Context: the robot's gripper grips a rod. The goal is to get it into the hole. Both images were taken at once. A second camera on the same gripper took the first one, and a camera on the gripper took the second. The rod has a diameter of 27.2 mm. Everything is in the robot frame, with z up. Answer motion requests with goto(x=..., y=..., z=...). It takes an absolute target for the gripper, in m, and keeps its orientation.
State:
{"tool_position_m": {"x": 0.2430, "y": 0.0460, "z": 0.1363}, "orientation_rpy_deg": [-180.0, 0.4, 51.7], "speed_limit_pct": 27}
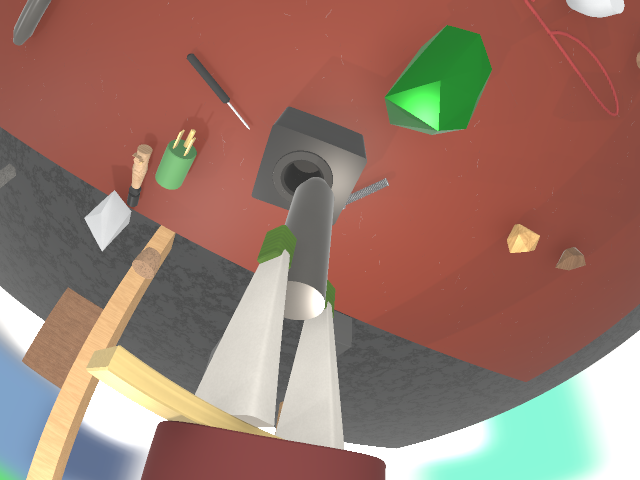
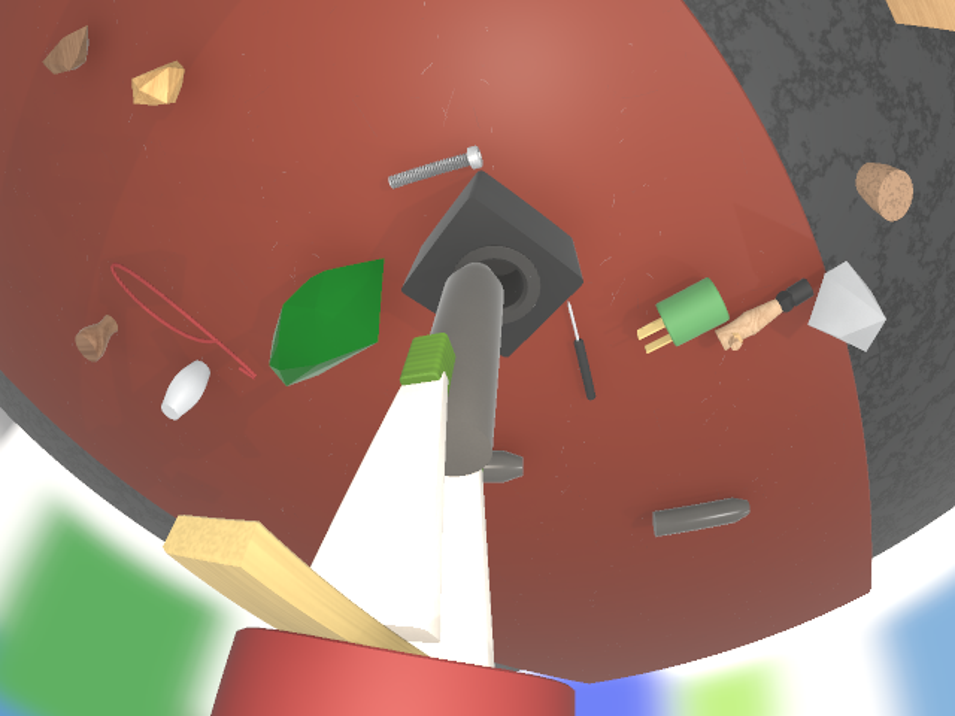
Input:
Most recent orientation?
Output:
[-180.0, 0.4, 51.7]
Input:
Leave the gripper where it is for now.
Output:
goto(x=0.2430, y=0.0460, z=0.1363)
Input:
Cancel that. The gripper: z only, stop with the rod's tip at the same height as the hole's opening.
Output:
goto(x=0.2430, y=0.0460, z=0.1340)
